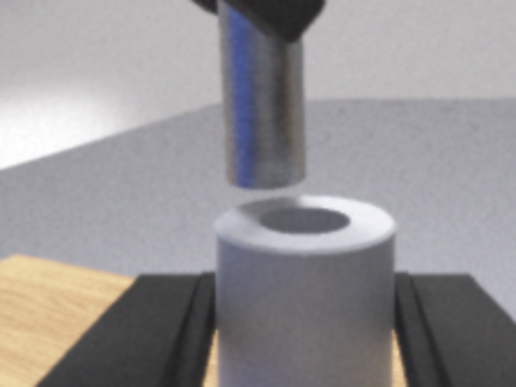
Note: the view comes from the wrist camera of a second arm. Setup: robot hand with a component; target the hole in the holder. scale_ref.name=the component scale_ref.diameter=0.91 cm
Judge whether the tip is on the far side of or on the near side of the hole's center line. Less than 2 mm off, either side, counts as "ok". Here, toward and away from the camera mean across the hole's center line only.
Far side

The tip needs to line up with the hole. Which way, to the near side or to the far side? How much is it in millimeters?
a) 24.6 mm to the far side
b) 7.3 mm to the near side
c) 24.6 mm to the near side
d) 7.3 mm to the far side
b

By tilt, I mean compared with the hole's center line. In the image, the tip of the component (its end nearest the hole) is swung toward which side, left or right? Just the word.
right

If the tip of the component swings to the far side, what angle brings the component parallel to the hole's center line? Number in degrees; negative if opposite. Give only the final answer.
-4

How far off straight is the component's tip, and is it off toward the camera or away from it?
4°, away from the camera
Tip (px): (266, 176)
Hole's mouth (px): (305, 220)
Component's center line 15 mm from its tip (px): (261, 45)
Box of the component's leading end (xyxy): [226, 163, 306, 190]
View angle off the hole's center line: 72°
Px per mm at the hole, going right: 9.5
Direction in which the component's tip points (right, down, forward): [0.02, 0.97, 0.24]
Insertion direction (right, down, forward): [0.00, 0.99, 0.17]
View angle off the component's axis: 71°
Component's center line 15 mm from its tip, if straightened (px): (265, 43)
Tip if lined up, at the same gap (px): (305, 193)
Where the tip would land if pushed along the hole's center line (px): (266, 200)
